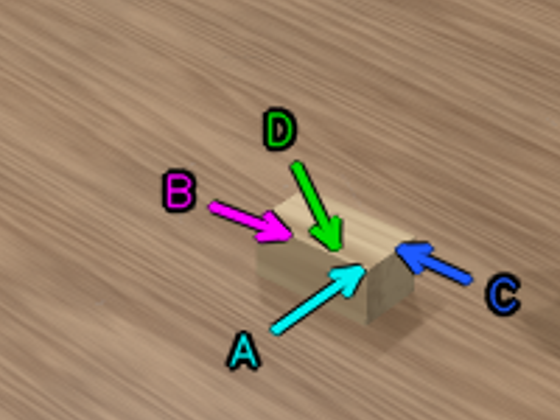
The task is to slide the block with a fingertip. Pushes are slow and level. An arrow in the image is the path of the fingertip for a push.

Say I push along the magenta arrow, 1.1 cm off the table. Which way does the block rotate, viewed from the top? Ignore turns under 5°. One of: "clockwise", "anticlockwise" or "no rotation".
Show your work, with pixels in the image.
The push goes from [213, 206] to [285, 234].
In the image, it goes mostly right.
The center of mass is at [335, 255].
The push's line passes through the center of mass.
Pushing right, through the center of mass, slides it with almost no turn.
Answer: no rotation
